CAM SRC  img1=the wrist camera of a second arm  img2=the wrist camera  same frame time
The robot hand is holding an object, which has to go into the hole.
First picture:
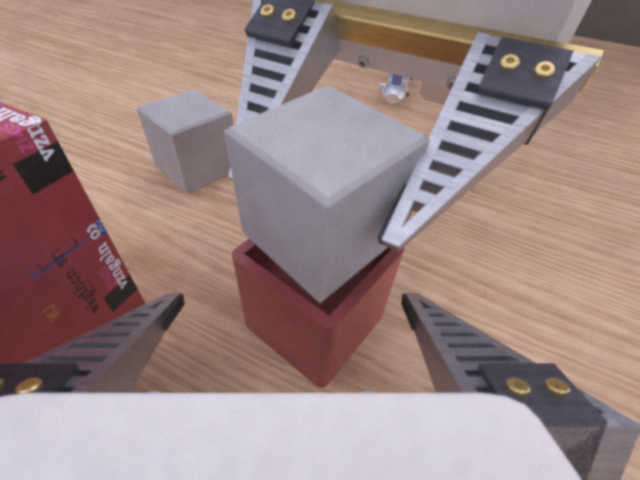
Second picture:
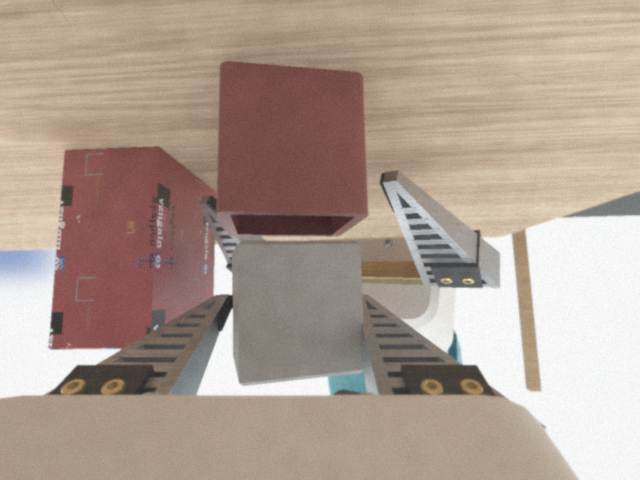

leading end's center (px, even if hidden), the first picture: [320, 237]
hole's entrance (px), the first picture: [320, 250]
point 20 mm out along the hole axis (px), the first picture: [323, 204]
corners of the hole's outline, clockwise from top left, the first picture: [243, 253], [313, 200], [393, 247], [329, 315]
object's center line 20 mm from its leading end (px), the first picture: [324, 189]
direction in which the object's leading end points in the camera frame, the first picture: [-0.04, 0.65, 0.76]
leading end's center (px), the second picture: [289, 245]
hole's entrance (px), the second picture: [289, 226]
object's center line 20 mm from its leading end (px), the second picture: [290, 306]
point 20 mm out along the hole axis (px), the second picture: [289, 287]
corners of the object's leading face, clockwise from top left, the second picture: [241, 240], [354, 240], [323, 248], [235, 249]
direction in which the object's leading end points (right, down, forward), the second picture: [-0.03, -1.00, 0.09]
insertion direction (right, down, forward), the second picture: [-0.02, -0.99, 0.14]
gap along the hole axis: 6.3 mm
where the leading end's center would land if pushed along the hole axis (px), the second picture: [289, 226]
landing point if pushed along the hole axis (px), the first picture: [319, 250]
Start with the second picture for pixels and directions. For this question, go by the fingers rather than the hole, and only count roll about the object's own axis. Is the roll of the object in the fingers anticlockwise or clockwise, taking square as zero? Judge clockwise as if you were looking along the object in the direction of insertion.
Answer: clockwise
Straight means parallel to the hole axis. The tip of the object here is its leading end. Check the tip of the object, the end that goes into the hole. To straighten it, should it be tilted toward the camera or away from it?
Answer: Away from it
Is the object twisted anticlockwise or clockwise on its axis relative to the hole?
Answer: clockwise
